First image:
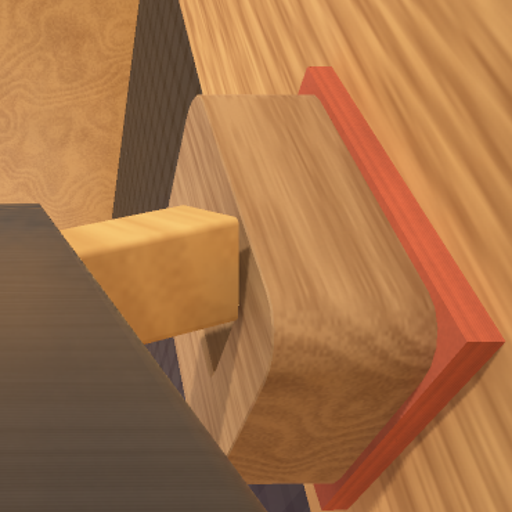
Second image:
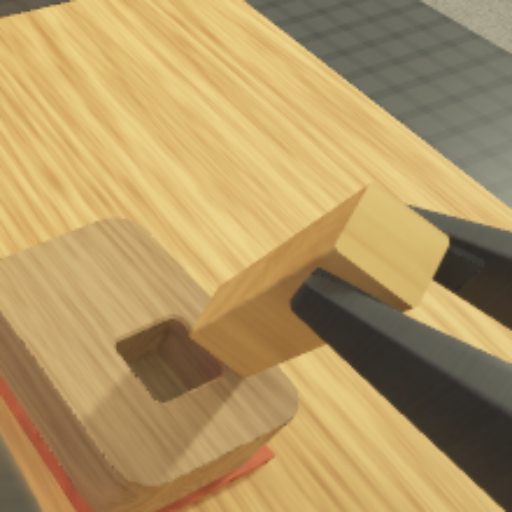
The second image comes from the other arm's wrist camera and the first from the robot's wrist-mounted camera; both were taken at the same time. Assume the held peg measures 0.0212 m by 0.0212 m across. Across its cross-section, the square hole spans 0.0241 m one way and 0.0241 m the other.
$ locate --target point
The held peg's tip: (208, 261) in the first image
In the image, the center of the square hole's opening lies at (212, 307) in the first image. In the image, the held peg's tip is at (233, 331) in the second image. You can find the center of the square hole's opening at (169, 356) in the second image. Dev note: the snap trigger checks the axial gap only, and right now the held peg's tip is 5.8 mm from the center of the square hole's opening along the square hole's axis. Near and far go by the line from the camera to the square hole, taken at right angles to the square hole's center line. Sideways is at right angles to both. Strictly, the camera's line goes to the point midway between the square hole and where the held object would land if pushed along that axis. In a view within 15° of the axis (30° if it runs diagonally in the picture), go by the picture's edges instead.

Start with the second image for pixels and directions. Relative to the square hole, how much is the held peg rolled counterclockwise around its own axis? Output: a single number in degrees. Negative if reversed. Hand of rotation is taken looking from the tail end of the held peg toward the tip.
29
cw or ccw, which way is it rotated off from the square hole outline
ccw
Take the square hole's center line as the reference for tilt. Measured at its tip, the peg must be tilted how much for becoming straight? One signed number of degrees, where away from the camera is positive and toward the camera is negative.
-7°
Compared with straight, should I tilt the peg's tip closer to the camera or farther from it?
Closer to the camera.
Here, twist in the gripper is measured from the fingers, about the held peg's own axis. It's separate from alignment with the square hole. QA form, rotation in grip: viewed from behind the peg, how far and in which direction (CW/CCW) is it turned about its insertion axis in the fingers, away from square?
12° CCW
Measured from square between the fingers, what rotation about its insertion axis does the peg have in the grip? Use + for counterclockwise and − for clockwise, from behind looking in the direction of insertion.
12°
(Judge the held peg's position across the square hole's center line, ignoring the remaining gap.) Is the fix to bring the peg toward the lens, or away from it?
Toward the lens, 14.4 mm.
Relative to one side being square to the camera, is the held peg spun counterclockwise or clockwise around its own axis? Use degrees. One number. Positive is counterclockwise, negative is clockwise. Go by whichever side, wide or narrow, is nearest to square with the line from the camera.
25
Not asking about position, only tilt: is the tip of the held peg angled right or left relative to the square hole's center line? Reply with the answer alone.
Left
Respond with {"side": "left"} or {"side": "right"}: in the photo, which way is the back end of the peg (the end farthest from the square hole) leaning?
{"side": "right"}
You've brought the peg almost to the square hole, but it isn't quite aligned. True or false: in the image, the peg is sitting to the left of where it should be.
False
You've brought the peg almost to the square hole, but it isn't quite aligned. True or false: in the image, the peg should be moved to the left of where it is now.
True
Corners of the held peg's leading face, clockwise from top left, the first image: (180, 204), (238, 217), (238, 322), (183, 295)
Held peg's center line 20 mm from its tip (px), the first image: (122, 280)
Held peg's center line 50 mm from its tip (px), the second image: (391, 244)
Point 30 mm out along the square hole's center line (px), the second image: (209, 287)
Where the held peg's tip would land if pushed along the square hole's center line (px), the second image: (225, 343)
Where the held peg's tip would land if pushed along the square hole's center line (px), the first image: (235, 260)
